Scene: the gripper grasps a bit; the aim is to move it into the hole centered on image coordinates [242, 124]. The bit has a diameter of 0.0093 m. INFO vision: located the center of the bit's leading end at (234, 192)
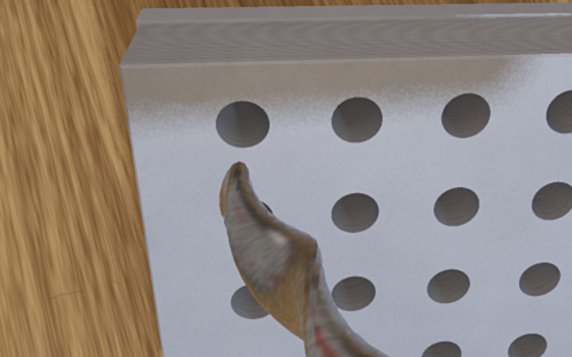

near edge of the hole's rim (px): (244, 101)
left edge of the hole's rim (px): (215, 123)
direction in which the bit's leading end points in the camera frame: [-0.49, -0.40, 0.77]
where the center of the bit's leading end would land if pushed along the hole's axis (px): (242, 86)
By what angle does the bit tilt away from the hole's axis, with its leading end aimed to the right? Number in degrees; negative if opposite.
-21
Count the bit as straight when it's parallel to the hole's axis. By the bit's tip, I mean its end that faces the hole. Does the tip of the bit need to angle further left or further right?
Further right
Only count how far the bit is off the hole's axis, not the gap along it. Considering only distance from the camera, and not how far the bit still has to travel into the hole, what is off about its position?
It is too close to the camera
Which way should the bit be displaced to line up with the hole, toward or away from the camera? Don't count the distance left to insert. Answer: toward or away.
away
